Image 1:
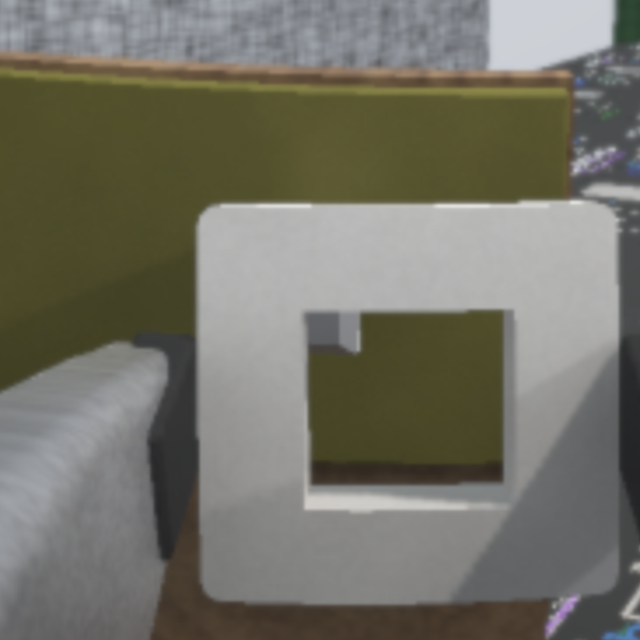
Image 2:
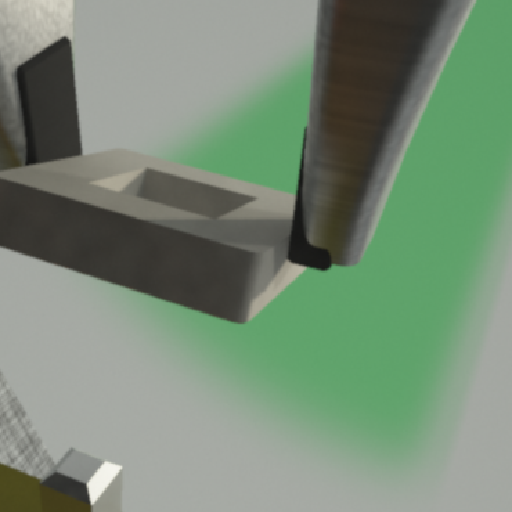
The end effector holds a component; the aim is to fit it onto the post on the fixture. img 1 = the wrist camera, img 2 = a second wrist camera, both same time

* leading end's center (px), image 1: (406, 394)
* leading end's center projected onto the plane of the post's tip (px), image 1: (402, 265)
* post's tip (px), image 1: (313, 320)
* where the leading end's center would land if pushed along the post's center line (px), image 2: (155, 460)

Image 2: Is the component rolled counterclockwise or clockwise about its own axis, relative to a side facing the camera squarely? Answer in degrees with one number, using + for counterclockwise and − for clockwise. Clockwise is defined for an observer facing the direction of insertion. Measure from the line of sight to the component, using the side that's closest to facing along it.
-21

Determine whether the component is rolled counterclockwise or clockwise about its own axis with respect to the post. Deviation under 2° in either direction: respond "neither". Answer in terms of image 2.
neither
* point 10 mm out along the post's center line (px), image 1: (307, 352)
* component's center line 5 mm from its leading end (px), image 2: (173, 213)

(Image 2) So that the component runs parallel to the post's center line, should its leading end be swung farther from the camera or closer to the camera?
farther

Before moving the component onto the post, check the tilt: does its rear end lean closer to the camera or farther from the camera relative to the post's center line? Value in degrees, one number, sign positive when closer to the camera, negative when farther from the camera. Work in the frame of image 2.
-11
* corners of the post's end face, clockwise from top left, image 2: (75, 449), (105, 461), (87, 483), (55, 471)

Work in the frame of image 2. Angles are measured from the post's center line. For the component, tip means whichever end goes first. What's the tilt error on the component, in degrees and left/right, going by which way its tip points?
7° left

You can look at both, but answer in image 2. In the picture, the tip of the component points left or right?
left
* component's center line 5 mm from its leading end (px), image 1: (408, 405)
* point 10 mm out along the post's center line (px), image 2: (78, 419)

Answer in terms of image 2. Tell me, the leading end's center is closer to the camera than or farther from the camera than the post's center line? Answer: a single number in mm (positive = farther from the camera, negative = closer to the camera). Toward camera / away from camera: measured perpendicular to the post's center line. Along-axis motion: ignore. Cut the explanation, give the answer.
1.4

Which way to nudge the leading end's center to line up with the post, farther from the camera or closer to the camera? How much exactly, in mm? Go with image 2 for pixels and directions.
1.4 mm closer
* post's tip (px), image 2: (80, 466)
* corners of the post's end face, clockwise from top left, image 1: (288, 296), (339, 298), (339, 344), (288, 342)
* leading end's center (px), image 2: (167, 252)
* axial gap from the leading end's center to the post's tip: 37.0 mm
